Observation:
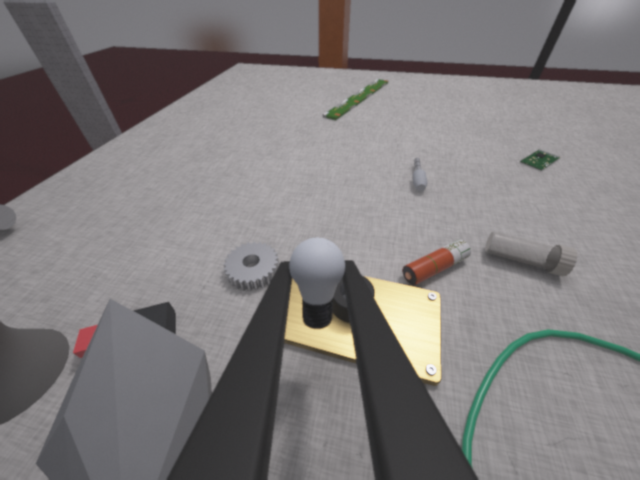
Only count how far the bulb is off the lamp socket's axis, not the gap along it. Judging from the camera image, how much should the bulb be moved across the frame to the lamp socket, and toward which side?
17.1 mm toward the right

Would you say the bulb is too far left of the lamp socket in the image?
Yes

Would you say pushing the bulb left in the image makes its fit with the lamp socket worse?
Yes

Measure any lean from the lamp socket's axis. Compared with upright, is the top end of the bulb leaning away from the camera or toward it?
away

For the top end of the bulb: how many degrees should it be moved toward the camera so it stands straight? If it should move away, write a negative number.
+19°

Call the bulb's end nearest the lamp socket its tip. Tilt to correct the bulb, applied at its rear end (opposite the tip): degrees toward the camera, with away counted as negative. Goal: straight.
19°

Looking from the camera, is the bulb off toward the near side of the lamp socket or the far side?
Near side
